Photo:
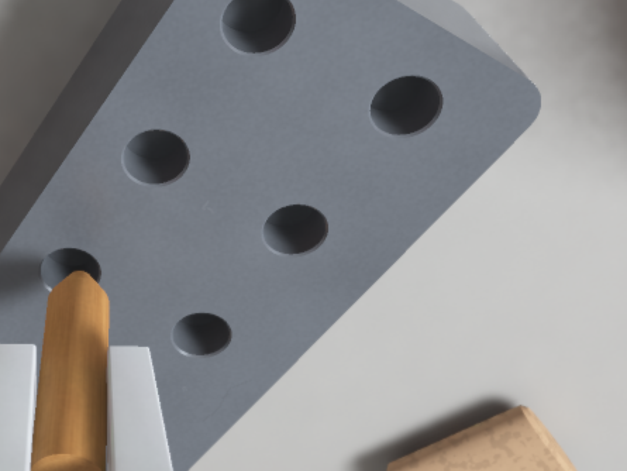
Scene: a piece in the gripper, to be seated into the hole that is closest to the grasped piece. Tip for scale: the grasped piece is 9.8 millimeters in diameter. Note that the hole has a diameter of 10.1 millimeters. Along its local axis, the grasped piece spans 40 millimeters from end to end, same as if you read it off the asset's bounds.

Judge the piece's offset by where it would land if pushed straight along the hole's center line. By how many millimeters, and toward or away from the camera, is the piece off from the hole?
2.7 mm toward the camera.
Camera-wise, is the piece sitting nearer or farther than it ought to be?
nearer
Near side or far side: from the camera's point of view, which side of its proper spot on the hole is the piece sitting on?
Near side
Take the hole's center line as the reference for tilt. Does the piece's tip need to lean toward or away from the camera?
It needs to lean toward the camera.
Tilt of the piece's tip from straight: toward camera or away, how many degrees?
Away, 2°
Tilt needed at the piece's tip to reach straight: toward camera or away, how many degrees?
Toward, 2°
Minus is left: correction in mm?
-1.7 mm
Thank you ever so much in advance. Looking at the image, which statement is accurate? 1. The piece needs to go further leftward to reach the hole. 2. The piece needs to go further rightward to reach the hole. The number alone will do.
1
